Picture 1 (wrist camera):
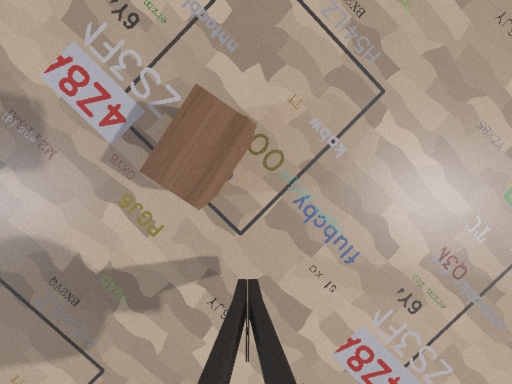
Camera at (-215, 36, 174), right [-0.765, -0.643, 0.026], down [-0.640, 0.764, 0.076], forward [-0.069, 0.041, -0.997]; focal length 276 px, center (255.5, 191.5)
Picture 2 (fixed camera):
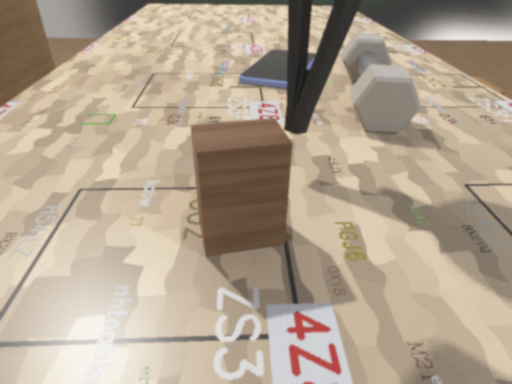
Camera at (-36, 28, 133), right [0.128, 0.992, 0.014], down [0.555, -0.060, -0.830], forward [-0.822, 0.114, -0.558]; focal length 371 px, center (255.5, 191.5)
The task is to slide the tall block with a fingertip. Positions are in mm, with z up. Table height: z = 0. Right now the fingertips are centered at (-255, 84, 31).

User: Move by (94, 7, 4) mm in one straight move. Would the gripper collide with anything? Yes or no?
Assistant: No
